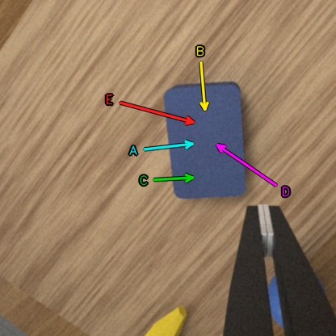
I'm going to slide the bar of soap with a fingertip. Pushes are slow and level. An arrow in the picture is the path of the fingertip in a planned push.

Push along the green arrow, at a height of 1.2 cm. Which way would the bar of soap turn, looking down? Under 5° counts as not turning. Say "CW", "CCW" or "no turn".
CCW
